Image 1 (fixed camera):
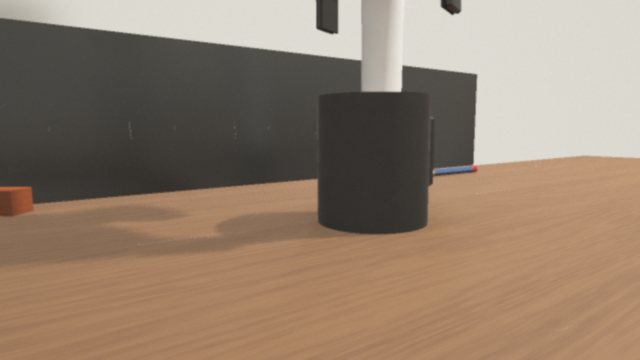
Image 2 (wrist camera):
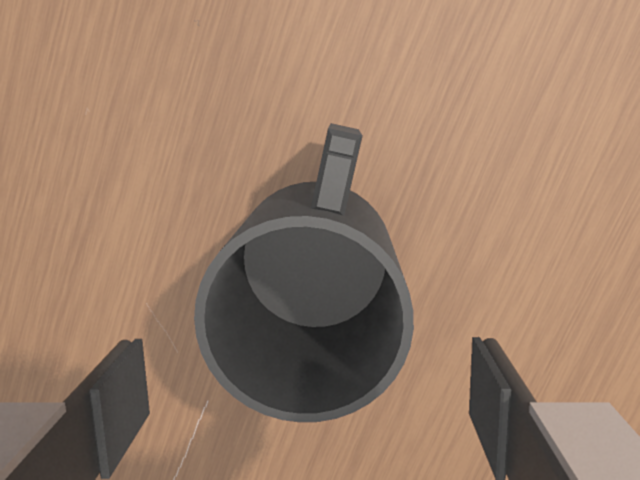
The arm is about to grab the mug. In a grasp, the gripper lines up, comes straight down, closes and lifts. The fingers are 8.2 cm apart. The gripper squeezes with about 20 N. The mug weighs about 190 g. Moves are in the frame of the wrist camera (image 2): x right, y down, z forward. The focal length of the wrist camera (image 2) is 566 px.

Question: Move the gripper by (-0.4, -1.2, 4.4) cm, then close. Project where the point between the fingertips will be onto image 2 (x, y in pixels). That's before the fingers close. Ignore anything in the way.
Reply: (298, 307)

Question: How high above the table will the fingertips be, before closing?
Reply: 8.6 cm

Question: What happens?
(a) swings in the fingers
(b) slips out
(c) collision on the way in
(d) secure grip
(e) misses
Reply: e
